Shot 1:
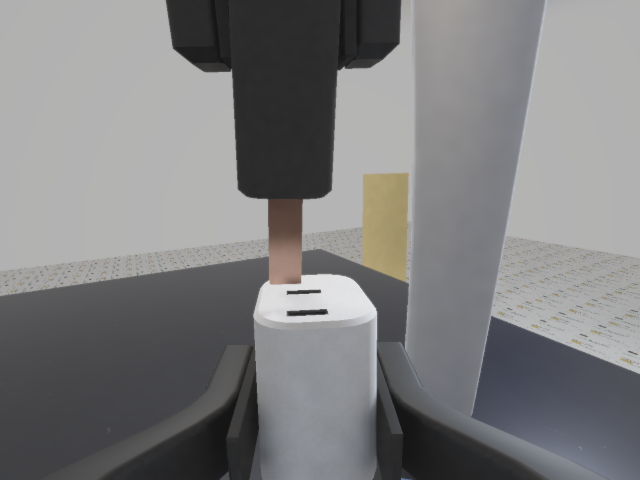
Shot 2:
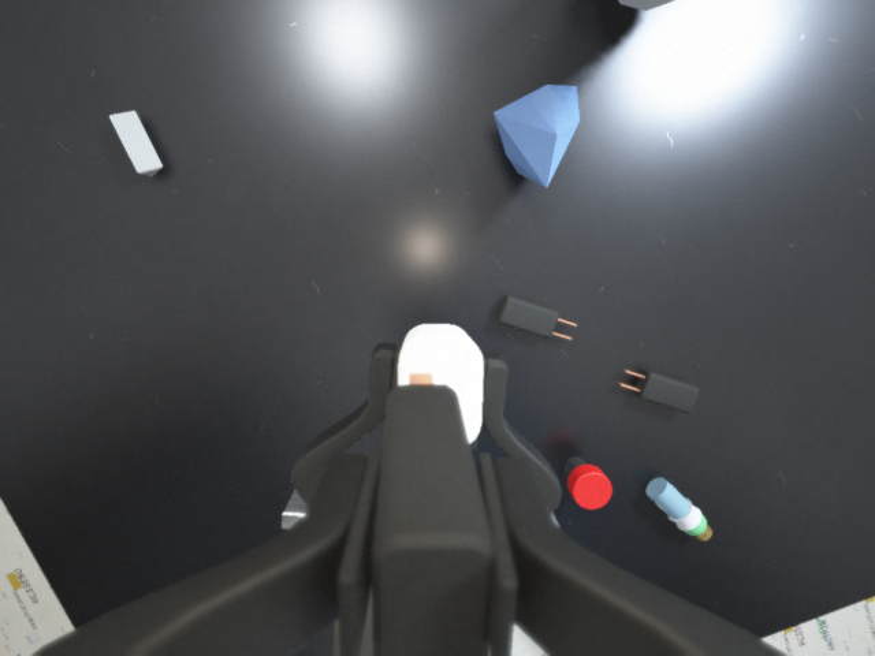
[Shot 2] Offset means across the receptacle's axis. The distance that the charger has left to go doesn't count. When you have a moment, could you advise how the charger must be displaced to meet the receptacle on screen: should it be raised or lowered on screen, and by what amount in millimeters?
Lowered, 5.6 mm
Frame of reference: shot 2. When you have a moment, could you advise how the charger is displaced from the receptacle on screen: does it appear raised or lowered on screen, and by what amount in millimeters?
Raised, 5.6 mm
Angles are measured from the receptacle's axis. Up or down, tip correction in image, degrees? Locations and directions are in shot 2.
Down 13°
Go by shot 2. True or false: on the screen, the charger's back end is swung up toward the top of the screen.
False
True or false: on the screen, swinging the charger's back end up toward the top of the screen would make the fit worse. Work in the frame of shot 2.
False
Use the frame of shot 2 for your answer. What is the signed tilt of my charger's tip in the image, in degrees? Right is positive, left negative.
-2°
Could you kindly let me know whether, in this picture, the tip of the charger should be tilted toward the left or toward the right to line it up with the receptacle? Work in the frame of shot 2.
The tip should be tilted toward the right.
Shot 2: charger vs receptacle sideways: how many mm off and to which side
3.8 mm, left
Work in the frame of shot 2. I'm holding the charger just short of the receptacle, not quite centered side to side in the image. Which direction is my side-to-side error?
Leftward.
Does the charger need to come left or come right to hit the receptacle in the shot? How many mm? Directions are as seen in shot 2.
Right, 3.8 mm
